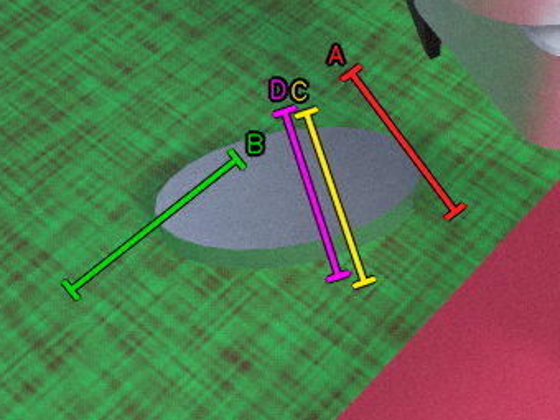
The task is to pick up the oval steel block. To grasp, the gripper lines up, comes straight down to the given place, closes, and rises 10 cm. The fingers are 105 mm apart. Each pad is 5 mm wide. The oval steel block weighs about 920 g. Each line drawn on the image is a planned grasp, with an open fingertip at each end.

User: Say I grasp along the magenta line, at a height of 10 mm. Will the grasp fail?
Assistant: No
